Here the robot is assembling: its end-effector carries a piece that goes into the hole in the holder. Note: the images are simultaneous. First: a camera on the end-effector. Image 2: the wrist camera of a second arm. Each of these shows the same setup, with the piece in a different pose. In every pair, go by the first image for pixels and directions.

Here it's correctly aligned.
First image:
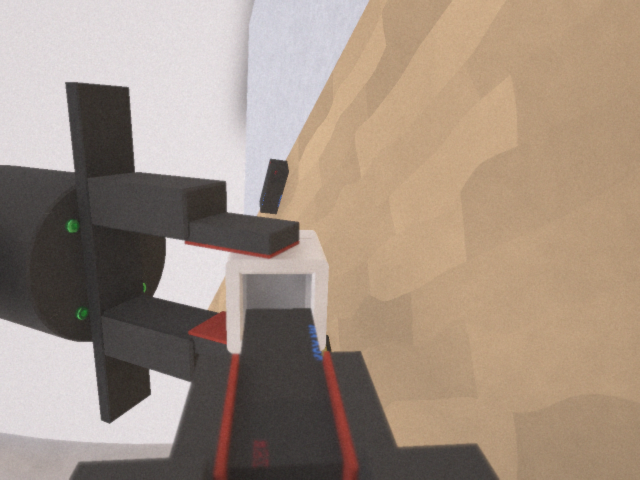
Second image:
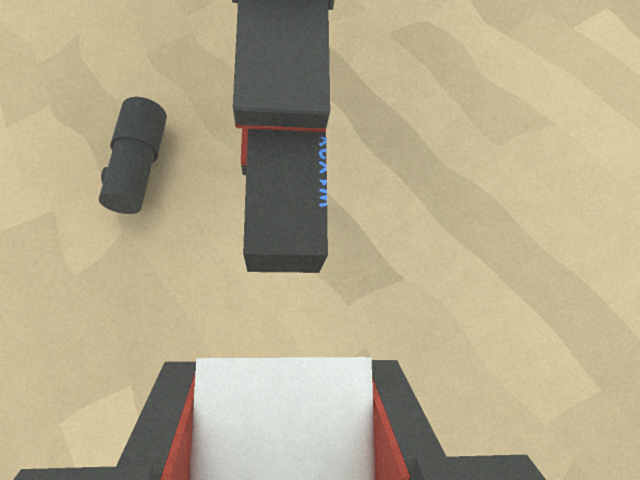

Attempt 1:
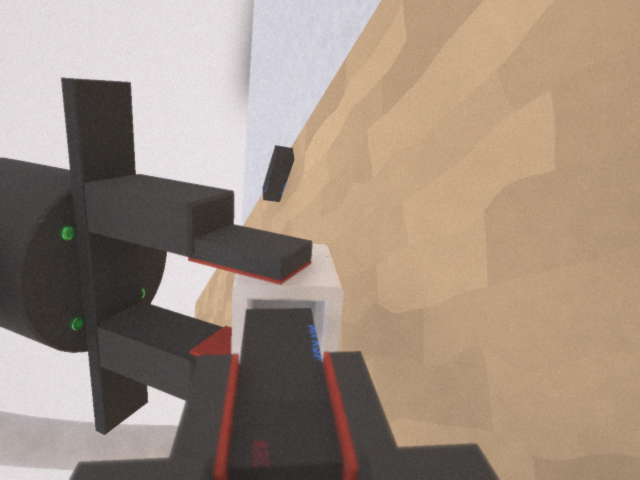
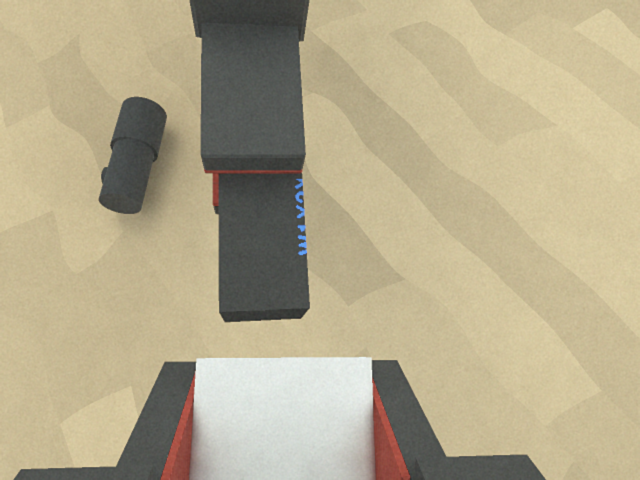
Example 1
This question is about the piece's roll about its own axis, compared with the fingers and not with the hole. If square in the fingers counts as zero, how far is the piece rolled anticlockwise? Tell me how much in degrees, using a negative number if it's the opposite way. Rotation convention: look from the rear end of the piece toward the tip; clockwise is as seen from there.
0
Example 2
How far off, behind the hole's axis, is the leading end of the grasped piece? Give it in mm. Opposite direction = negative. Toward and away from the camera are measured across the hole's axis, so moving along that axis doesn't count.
-4.4

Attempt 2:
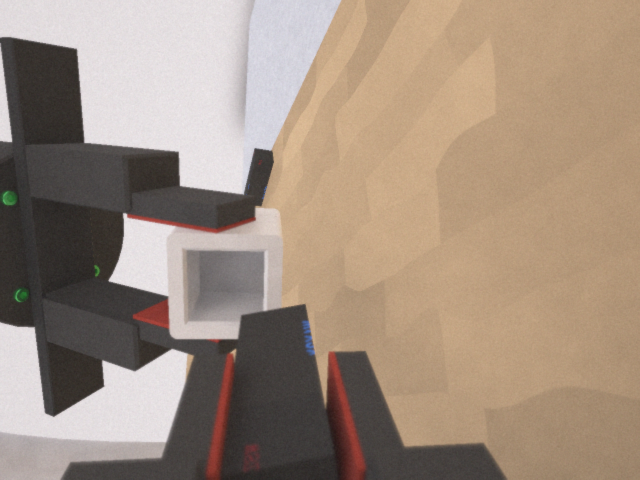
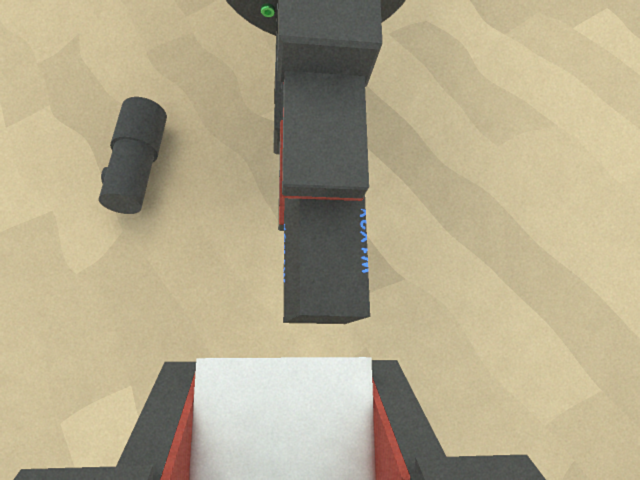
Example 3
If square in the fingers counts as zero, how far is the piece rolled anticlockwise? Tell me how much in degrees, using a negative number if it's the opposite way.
+10
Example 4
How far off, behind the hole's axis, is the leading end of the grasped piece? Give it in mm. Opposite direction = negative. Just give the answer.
+9.4

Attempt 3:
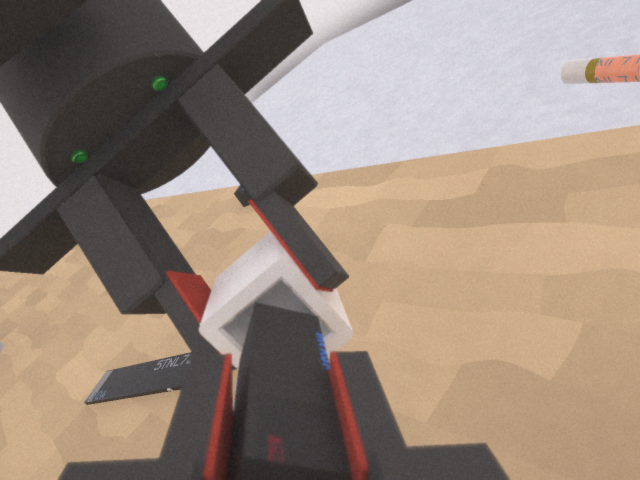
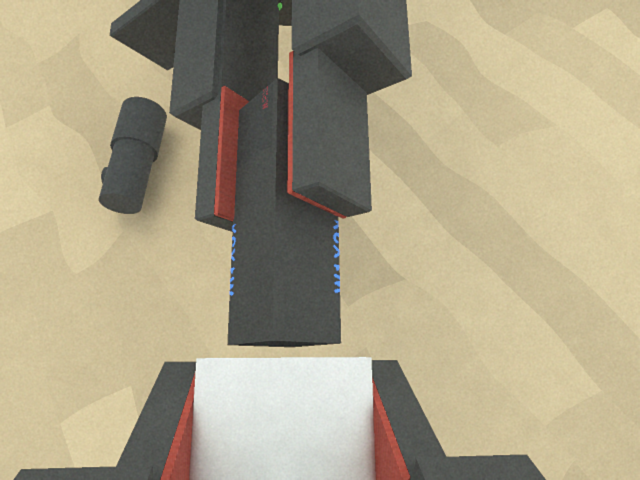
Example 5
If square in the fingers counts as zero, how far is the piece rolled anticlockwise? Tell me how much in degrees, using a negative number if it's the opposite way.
-14
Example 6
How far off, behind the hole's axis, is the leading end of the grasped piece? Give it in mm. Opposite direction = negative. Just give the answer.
+0.2
